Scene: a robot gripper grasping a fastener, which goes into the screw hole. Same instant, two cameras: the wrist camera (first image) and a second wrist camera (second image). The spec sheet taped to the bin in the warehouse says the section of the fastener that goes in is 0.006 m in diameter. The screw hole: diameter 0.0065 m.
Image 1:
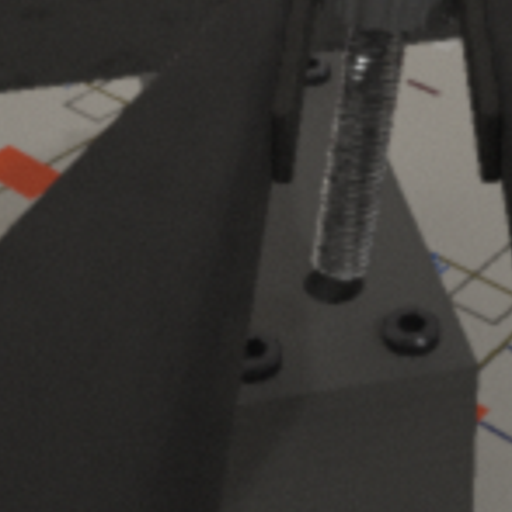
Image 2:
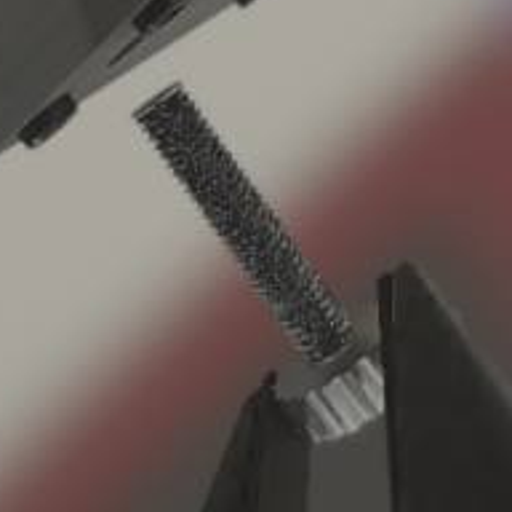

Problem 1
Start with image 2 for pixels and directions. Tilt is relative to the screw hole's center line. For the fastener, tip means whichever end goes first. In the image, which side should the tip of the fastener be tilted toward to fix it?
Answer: Left

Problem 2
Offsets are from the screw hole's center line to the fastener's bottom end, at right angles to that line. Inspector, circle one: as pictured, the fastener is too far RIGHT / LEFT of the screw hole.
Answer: Left

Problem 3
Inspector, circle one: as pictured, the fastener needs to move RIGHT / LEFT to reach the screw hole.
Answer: Right

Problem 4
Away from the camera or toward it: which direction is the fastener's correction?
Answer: Away from the camera.

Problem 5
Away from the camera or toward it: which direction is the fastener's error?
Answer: Toward the camera.

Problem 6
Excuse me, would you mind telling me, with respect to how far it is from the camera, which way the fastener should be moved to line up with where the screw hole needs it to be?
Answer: Farther from the camera

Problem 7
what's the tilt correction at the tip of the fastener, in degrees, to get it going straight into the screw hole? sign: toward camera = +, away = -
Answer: -8.7°

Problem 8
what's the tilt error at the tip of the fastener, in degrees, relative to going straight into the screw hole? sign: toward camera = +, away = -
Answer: +8.7°
